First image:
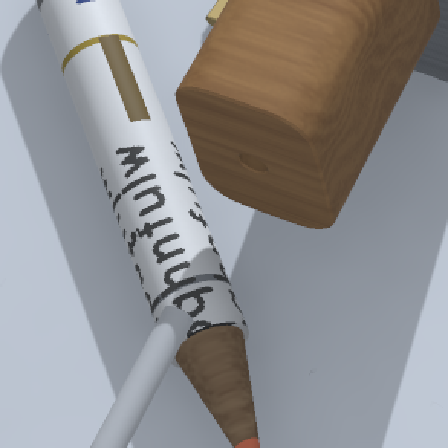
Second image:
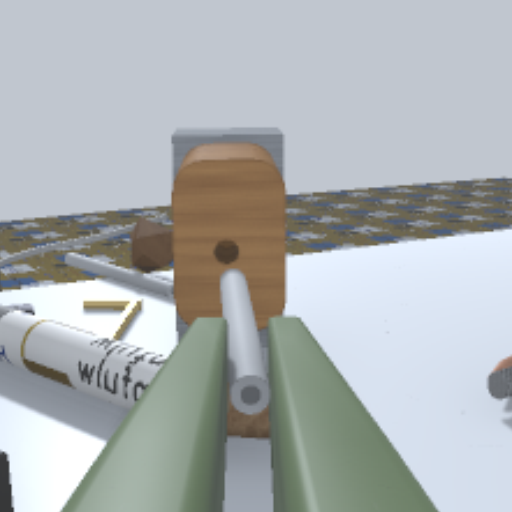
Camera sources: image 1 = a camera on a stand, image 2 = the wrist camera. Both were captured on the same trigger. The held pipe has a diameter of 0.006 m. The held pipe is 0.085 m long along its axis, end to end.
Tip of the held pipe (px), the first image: x=178, y=314
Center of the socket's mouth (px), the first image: x=252, y=163
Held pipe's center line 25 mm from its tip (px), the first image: x=118, y=428
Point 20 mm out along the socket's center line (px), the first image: x=206, y=249
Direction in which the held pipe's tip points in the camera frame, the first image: [0.35, -0.78, 0.52]
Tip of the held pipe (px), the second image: x=233, y=281
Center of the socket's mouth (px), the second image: x=226, y=252
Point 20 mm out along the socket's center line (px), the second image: x=226, y=268
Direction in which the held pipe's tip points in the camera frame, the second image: [-0.01, -0.19, 0.98]
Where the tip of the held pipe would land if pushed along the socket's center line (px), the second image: x=231, y=252
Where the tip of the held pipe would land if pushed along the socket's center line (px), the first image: x=259, y=166

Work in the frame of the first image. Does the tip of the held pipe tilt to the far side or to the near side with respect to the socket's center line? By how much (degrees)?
Far side, 2 deg

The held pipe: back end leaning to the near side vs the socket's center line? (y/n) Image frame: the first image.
Yes

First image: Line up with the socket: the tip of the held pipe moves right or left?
Left

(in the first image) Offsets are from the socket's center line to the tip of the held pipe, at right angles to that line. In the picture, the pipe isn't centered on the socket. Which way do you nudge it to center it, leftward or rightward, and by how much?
Leftward, 1.4 mm

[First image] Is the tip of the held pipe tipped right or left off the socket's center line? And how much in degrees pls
Left, 1 deg
